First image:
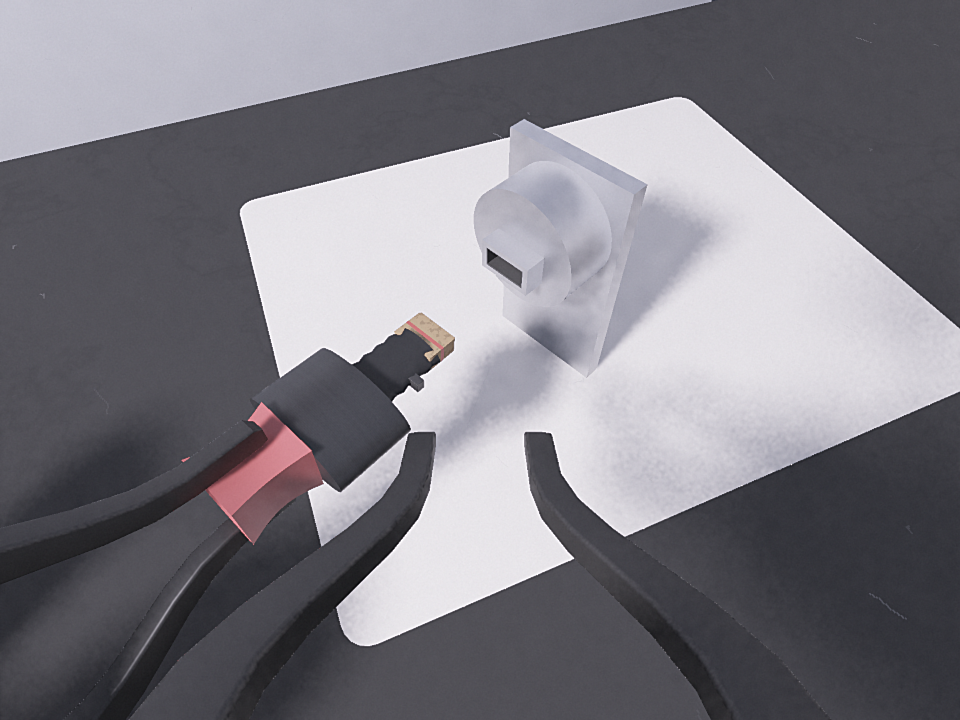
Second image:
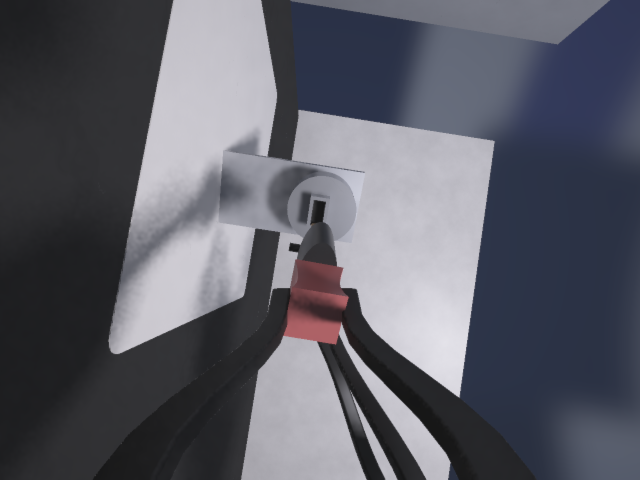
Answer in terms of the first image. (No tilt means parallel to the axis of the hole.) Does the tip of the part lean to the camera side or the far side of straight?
It leans to the far side, by 4°.
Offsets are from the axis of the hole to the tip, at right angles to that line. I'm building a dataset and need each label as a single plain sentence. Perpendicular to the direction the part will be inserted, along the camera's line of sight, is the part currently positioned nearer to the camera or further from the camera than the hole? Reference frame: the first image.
It is positioned nearer to the camera.
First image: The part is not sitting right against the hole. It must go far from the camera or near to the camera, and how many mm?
Far from the camera, by 2.2 mm.
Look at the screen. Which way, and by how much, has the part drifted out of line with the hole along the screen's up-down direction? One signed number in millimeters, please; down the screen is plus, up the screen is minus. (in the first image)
+3.4 mm
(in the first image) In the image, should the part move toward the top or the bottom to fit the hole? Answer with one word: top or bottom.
top
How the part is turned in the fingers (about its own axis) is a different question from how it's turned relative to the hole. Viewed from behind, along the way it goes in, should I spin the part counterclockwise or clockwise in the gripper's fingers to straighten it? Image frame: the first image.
counterclockwise
